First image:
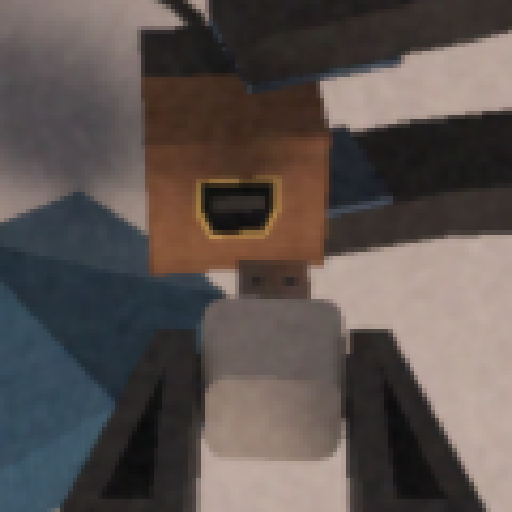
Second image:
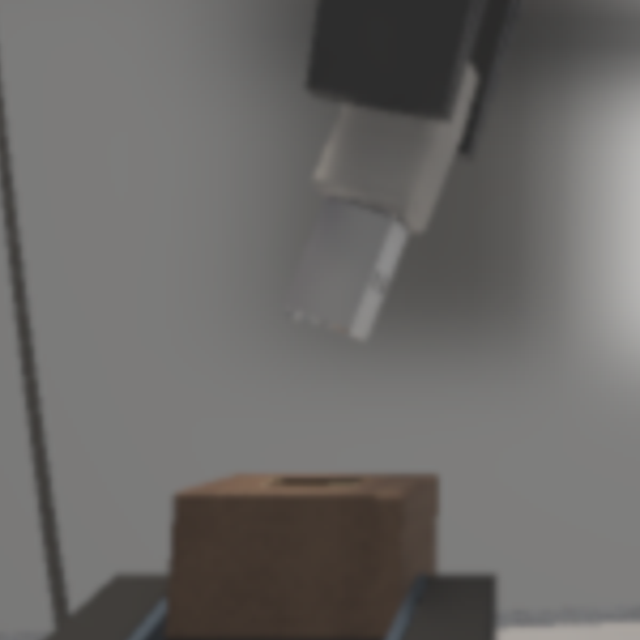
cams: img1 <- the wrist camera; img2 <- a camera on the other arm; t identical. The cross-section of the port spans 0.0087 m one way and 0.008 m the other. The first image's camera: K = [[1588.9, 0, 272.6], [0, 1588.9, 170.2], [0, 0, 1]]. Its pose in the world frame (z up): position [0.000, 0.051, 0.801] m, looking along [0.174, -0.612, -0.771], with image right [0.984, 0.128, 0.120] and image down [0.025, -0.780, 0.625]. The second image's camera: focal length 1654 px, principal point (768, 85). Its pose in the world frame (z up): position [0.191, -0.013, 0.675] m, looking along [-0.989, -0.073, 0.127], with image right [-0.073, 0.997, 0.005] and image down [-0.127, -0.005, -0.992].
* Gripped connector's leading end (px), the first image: (273, 289)
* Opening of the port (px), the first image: (237, 208)
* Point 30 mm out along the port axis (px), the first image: (259, 391)
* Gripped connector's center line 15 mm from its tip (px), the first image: (273, 350)
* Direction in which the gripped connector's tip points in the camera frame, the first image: [0.00, -0.35, 0.94]
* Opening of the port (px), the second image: (315, 481)
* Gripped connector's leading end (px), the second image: (322, 325)
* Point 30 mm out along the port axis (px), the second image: (330, 177)
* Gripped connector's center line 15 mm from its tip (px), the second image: (379, 183)
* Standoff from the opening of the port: 15 mm
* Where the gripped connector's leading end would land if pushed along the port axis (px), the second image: (315, 483)
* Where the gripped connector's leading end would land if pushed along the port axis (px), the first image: (261, 203)

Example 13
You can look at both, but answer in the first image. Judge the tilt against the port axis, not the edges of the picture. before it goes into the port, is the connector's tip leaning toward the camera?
no

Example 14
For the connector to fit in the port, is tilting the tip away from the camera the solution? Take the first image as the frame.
No

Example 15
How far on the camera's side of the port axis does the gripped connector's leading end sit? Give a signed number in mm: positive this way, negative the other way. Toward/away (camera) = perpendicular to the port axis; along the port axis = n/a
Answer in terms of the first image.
0

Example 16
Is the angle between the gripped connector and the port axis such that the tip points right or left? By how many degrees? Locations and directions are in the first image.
4° right

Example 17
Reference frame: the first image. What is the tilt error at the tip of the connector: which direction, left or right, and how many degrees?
Right, 4°

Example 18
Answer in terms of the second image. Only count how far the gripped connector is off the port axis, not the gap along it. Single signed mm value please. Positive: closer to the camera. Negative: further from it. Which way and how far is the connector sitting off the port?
3

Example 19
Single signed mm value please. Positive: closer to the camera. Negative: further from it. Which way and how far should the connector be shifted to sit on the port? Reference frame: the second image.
-3
